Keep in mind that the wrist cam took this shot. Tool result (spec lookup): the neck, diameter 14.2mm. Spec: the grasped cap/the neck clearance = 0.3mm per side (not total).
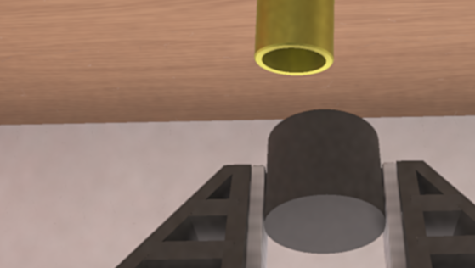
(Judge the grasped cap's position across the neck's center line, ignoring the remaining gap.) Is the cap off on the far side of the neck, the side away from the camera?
Yes

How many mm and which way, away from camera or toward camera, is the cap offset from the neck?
1.8 mm away from the camera.

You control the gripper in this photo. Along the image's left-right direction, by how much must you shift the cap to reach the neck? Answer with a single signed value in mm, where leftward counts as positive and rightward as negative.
+5.5 mm

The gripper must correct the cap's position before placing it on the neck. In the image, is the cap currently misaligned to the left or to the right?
To the right

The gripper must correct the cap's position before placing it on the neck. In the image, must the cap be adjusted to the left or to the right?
To the left

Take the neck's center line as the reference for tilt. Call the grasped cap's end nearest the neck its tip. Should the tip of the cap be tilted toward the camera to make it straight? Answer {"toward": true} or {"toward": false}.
{"toward": true}

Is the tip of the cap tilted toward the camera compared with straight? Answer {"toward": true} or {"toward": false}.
{"toward": false}
